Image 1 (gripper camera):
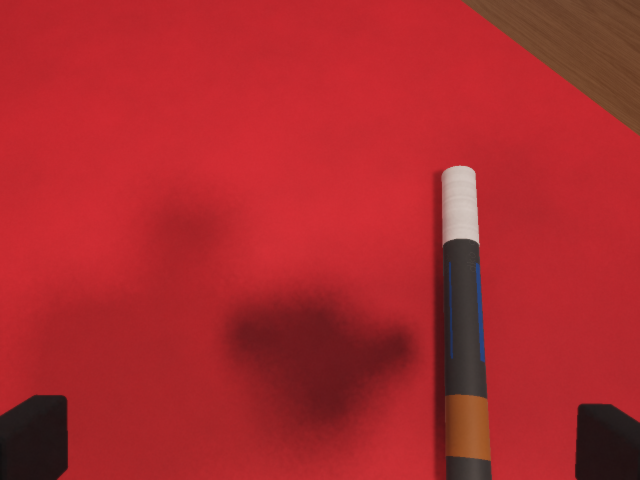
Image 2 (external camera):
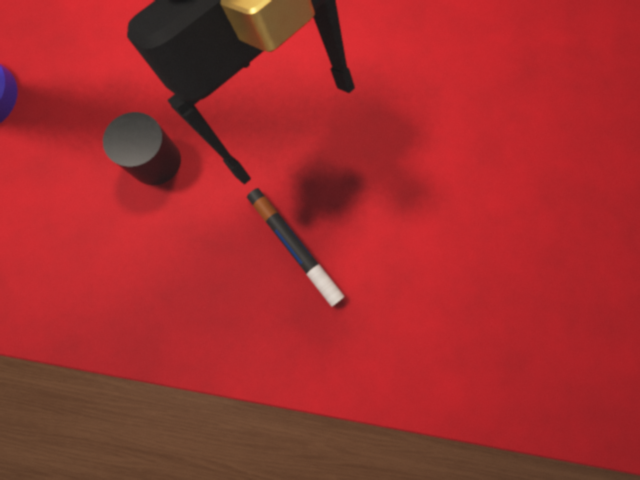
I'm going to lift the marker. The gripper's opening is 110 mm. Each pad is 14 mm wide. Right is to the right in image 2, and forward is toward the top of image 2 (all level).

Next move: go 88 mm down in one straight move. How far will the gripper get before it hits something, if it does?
About 69 mm
